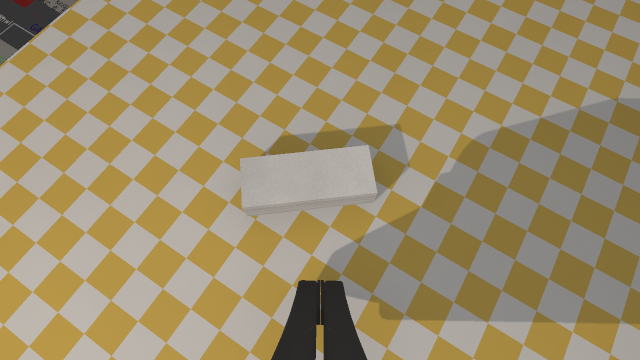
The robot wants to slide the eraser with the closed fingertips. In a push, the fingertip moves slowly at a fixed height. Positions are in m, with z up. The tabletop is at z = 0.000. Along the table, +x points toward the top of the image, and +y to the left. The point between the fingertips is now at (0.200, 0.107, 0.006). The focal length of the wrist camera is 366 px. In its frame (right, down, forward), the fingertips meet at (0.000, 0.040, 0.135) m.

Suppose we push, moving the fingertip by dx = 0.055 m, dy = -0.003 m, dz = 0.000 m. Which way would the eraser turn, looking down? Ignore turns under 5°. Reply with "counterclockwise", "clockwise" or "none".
counterclockwise

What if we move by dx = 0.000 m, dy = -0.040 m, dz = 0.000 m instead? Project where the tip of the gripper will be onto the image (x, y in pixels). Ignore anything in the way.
(429, 287)
